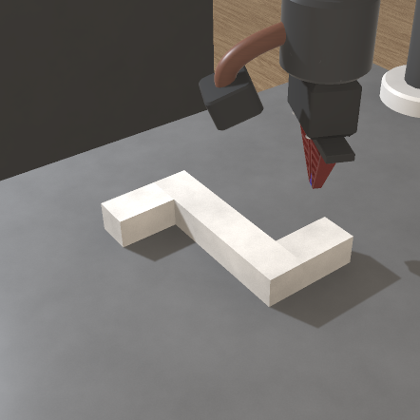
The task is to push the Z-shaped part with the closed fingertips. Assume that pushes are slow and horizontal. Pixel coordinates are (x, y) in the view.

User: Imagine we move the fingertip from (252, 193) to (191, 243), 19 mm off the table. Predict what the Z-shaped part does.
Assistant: It slides, and turns counterclockwise by about 15° (seen from above).
